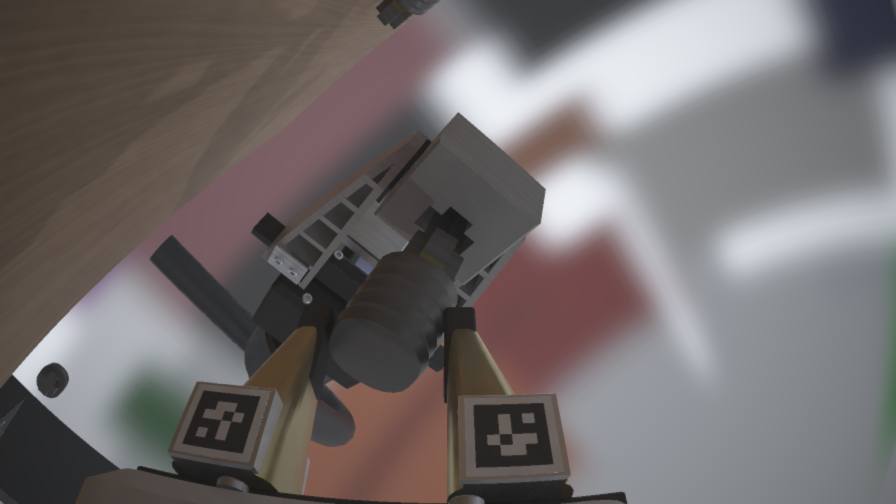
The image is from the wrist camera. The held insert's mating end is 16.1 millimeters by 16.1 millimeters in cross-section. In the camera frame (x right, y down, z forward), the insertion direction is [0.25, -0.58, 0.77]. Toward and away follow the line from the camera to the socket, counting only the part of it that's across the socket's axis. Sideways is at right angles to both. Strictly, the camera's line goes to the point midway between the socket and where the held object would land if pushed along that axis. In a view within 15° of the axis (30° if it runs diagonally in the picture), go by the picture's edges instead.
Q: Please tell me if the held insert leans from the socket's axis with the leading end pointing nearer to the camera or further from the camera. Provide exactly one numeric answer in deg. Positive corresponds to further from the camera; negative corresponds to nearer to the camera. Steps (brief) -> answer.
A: Leading end at (436, 250)
30 mm back along its center line: (397, 315)
If it were straight, that would be at (404, 321)
The difference has a component of 1.8 px nearer to the camera
At about 2.6 px/mm, that's 1.8 / 2.6 = 0.7 mm
Its tail end leans asin(0.7 / 30) = 1° that way, so its leading end points further from the camera
=> 1
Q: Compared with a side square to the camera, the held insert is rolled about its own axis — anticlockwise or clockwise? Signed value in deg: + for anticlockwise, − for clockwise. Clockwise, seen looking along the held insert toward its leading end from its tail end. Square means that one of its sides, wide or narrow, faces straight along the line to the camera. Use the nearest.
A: -2
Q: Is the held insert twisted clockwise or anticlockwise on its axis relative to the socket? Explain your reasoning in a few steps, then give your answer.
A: Across its leading end, its midline runs from (414, 237) to (458, 264)
Matched to the socket, that would run from (417, 234) to (455, 267)
So it's rolled about 11° anticlockwise
=> Anticlockwise
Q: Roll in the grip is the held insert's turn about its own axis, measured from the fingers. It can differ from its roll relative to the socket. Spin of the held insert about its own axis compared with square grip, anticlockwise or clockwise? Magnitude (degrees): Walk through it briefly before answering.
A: Across its leading end, its midline runs from (414, 237) to (458, 264)
Square in the fingers, that would run from (412, 246) to (461, 255)
So it's rolled about 28° clockwise
=> Clockwise, 28 degrees
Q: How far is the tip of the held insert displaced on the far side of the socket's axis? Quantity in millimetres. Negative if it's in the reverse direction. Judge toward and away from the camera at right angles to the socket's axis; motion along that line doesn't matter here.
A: 2.7
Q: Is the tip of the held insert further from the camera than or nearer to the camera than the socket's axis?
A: Further
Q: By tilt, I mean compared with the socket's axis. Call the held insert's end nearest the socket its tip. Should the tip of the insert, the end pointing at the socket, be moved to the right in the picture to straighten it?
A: No
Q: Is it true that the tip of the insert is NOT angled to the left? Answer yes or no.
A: yes
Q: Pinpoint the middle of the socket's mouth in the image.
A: (444, 232)
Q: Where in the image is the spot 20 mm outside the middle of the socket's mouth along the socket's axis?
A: (425, 272)
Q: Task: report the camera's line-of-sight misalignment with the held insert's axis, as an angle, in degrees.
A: 39 degrees
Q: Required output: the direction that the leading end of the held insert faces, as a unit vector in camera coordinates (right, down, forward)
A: [0.30, -0.54, 0.79]
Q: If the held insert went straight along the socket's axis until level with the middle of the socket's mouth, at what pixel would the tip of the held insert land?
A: (442, 239)
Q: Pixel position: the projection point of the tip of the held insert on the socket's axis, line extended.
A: (438, 244)
